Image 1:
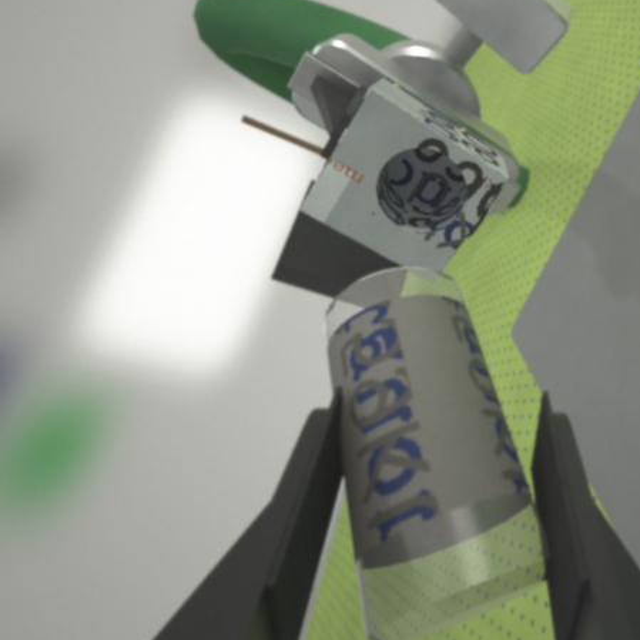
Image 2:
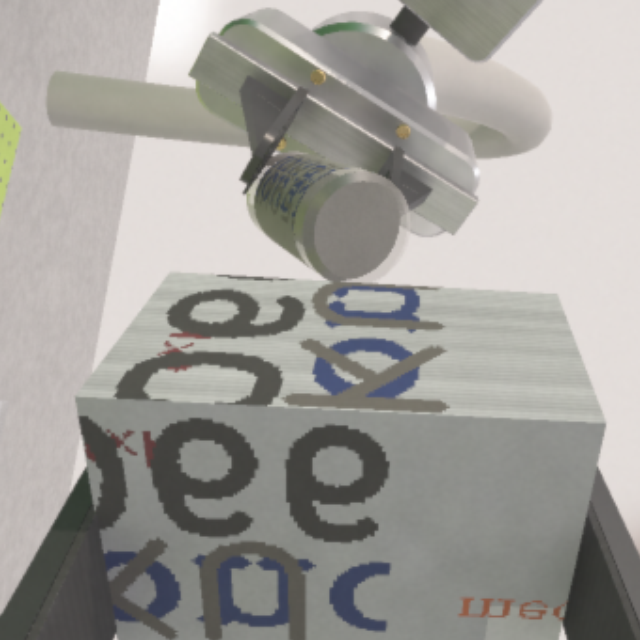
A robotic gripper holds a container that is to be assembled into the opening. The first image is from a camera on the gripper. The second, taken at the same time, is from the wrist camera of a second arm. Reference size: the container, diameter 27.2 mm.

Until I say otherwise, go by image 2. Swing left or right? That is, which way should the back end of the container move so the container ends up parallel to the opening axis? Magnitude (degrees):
right, 26 degrees

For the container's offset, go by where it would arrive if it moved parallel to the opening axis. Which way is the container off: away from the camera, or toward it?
away

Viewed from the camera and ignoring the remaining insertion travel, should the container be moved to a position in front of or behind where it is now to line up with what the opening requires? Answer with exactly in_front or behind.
in_front

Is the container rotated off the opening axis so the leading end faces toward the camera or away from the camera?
toward
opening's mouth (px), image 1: (422, 192)
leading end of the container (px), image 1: (393, 303)
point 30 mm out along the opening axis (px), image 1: (412, 228)
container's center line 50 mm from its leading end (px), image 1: (462, 588)
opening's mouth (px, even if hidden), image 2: (330, 400)
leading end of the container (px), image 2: (362, 231)
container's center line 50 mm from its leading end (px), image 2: (294, 198)
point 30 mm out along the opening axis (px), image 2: (352, 293)
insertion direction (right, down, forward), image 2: [0.01, 0.39, -0.92]
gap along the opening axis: 63.0 mm
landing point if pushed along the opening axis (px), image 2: (324, 415)
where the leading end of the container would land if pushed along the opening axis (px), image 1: (420, 200)
